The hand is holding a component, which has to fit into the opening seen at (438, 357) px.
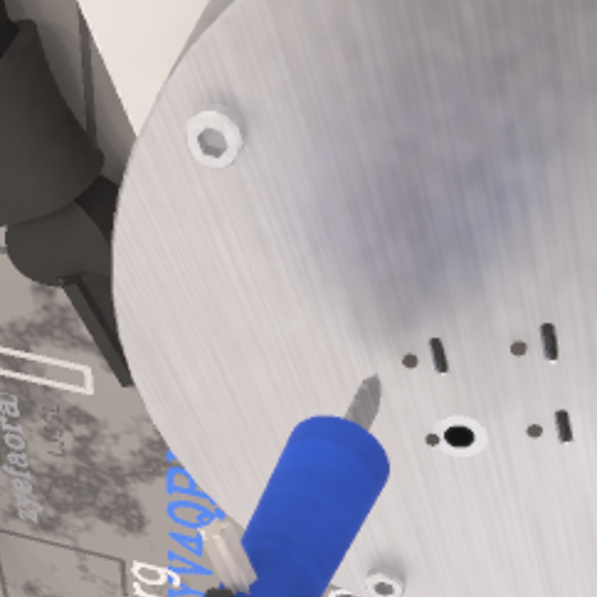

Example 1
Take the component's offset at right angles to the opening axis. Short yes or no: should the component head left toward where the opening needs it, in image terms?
No
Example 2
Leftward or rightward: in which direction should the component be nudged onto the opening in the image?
Rightward
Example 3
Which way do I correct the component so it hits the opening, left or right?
right
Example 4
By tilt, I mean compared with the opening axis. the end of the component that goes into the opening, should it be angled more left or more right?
left
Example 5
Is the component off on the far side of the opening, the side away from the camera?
Yes
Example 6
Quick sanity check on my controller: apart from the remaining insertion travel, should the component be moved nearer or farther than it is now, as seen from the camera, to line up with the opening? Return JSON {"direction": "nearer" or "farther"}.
{"direction": "nearer"}
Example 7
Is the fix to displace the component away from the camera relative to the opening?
No
